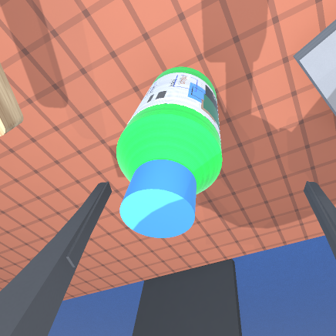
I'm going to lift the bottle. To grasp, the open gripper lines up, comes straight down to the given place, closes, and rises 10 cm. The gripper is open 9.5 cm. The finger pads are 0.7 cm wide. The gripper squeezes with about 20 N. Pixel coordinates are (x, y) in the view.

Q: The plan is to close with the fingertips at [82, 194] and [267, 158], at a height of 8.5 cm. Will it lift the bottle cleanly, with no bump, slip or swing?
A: Yes.
